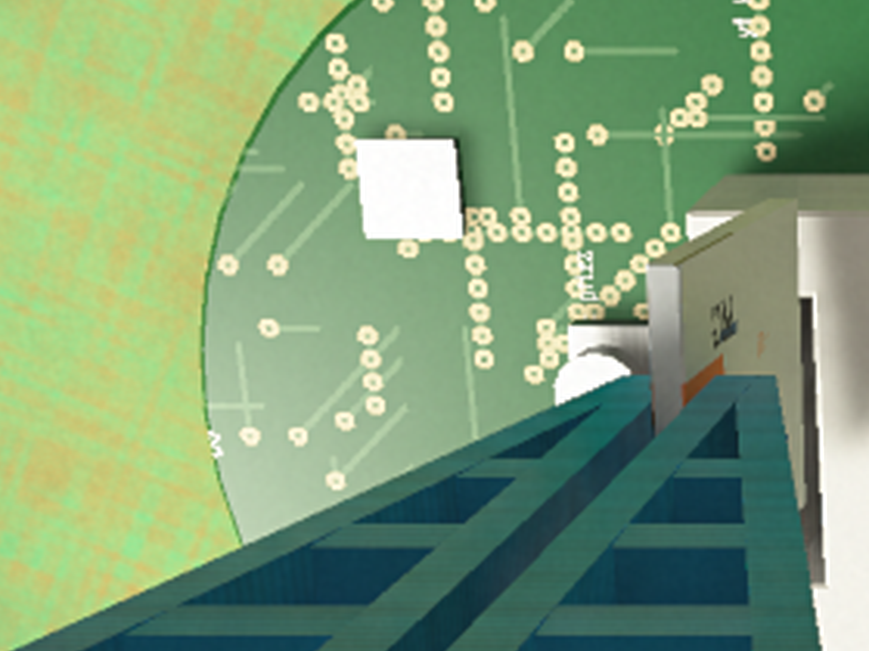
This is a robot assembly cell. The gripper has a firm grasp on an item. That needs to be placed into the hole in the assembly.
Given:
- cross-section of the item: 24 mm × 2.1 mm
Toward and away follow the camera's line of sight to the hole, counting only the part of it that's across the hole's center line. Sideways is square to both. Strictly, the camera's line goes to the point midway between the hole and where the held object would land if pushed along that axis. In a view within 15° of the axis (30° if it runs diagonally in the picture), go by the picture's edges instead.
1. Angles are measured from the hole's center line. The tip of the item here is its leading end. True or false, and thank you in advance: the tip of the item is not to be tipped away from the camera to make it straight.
True
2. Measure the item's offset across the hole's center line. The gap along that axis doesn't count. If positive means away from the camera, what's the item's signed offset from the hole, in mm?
-7.7 mm
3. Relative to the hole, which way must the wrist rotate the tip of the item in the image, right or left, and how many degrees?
Left, 4 degrees
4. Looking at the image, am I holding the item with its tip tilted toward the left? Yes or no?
No
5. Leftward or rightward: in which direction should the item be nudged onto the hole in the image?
Rightward
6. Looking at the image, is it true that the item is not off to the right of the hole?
Yes
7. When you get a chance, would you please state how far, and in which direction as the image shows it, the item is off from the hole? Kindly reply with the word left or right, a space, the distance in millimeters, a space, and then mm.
left 4.5 mm
